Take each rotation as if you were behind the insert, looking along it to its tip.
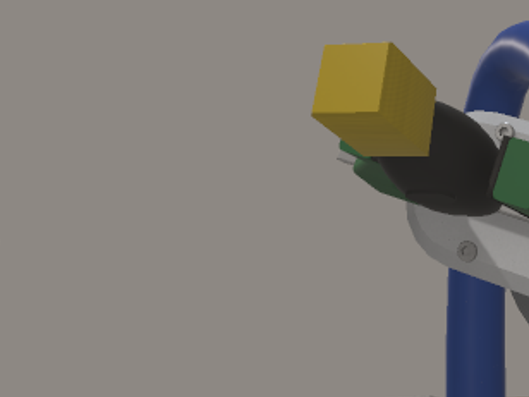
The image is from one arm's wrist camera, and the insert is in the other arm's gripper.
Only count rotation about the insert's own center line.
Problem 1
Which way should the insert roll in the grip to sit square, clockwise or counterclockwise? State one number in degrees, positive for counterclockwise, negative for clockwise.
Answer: +15.6
